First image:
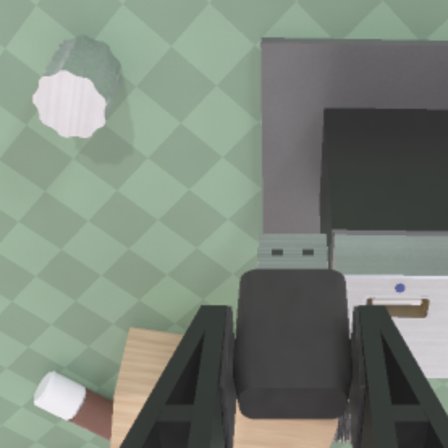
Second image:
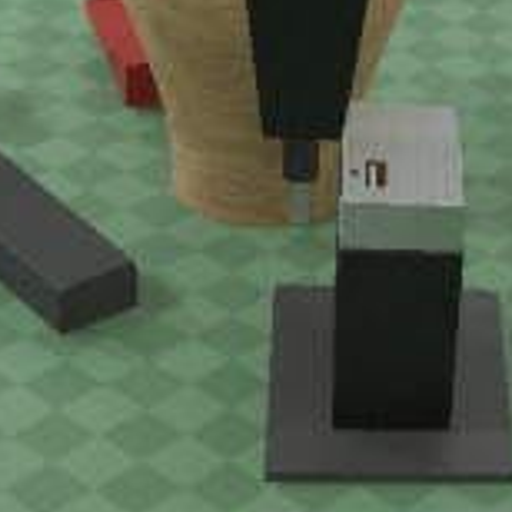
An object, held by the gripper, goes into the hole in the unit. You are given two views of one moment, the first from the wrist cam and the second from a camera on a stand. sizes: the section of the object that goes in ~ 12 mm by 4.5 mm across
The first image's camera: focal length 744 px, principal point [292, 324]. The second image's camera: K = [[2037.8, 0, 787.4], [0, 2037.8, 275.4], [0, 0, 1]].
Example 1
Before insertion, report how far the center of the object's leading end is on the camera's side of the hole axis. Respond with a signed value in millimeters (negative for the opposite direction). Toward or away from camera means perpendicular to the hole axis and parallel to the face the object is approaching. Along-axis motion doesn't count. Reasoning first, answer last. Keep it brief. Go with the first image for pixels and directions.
The first image: leading end at [292, 242], hole at [396, 308]
The second image: leading end at [299, 208], hole at [377, 174]
Let g be the gap along the axis, d the offset away from the first image's camera, and s the offset to the right in the first image
s ≈ -18.6 mm
In the first image it looks -14.5 mm out along the axis: 0.67 g + 0.74 d + 0.07 s = -14.5
In the second image it looks -17.0 mm across the axis (right is positive): 0.99 d - 0.17 s = -17.0
Solving: g = 2.8 mm, d = -20.4 mm
Answer: 20.4

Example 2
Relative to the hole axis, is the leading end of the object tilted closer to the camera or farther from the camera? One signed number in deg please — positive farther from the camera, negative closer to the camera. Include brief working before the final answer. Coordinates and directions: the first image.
If it were straight, the object would be seen about 37° from end-on
It's seen about 37° from end-on
Its back end leans 37 - 37 = 0°
Answer: 0

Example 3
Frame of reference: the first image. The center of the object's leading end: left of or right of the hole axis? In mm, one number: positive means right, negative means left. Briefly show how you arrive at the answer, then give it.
Leading end at [292, 242], hole at [396, 308]
Gap along the axis ≈ 2.8 mm
Pushed straight in, it lands at [292, 233]
Its miss has a component of 97.4 px left
Scale that way ≈ 5.25 px/mm
Offset = 97.4 / 5.25 = 18.6 mm
Answer: -18.6

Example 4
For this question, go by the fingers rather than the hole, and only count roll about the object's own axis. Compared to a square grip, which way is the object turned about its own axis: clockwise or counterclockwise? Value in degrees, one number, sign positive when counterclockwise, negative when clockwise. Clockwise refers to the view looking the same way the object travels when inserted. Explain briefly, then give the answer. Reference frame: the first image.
Across its leading end, its midline runs from [259, 242] to [326, 242]
Square in the fingers, that would run from [259, 242] to [326, 242]
So it's rolled about 0°
Answer: 0

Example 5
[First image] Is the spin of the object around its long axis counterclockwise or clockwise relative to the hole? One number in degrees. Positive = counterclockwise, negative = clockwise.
1
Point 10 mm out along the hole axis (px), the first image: [402, 343]
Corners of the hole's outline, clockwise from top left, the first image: [366, 297], [430, 298], [426, 317], [364, 317]
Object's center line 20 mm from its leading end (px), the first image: [292, 317]
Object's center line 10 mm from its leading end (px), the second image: [300, 171]
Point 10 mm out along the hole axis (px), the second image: [378, 138]
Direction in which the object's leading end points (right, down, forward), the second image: [-0.15, 0.83, 0.54]
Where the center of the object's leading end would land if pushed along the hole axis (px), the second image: [299, 219]
